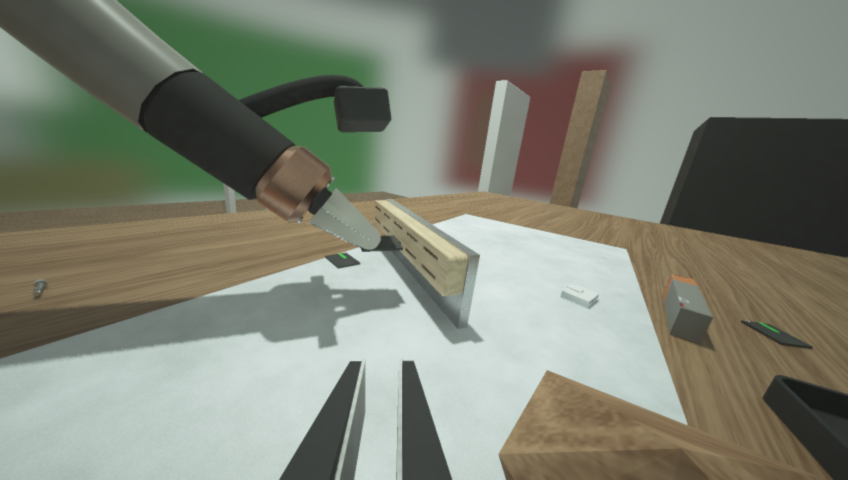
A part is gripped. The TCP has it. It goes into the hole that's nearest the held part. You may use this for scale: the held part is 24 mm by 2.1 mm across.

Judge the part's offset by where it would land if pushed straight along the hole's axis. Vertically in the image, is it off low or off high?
Low
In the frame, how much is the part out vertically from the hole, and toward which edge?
4.0 mm, toward the bottom edge
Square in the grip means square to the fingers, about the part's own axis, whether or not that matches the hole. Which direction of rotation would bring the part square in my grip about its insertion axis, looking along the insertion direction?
Counterclockwise
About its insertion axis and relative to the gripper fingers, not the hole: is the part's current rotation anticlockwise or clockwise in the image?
clockwise
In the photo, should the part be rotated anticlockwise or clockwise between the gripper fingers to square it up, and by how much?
It should be rotated 23° anticlockwise between the fingers.
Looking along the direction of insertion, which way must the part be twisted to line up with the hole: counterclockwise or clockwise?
counterclockwise
